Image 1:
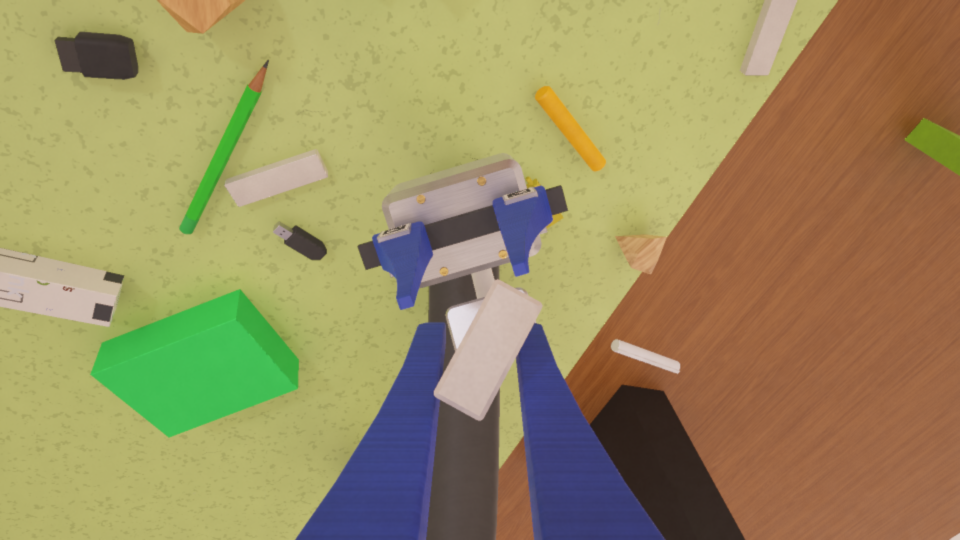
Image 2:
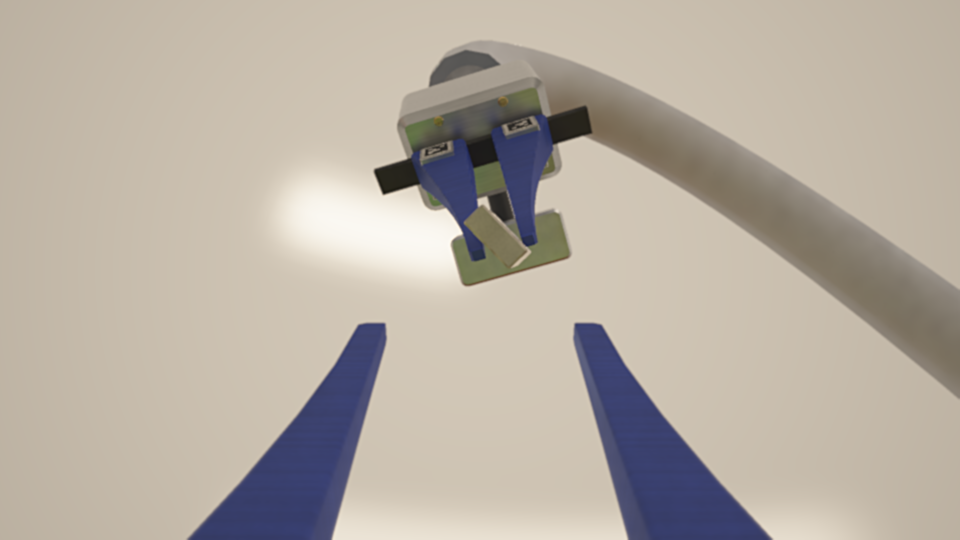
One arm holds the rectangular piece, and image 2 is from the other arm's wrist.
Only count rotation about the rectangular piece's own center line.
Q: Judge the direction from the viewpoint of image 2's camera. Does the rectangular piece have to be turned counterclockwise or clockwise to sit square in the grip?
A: clockwise
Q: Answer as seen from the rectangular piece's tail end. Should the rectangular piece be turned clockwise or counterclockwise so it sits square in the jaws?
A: counterclockwise
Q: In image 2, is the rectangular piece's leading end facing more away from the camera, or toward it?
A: toward
